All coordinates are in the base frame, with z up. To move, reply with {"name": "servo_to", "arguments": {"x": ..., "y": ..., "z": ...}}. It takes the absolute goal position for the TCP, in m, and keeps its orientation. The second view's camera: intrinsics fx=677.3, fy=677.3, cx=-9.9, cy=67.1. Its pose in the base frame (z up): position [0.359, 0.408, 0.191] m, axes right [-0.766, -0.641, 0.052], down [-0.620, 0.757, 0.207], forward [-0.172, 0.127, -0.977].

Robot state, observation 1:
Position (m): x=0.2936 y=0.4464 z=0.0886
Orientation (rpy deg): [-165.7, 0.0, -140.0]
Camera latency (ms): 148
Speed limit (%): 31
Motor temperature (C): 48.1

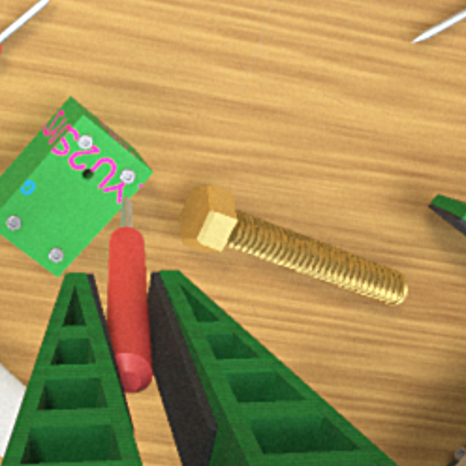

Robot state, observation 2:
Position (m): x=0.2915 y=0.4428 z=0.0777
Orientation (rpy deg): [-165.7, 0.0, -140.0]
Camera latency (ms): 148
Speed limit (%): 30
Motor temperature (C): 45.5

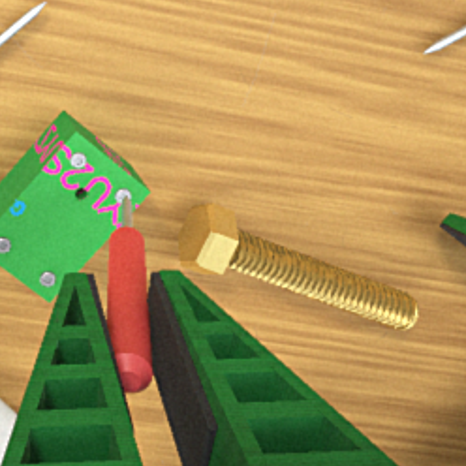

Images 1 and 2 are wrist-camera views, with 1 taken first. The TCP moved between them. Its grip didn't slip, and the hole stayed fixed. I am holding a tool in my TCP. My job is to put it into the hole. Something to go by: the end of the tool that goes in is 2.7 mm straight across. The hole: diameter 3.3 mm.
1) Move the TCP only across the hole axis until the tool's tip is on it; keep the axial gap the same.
{"name": "servo_to", "arguments": {"x": 0.2971, "y": 0.4514, "z": 0.0777}}
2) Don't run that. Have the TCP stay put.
{"name": "servo_to", "arguments": {"x": 0.2915, "y": 0.4428, "z": 0.0777}}
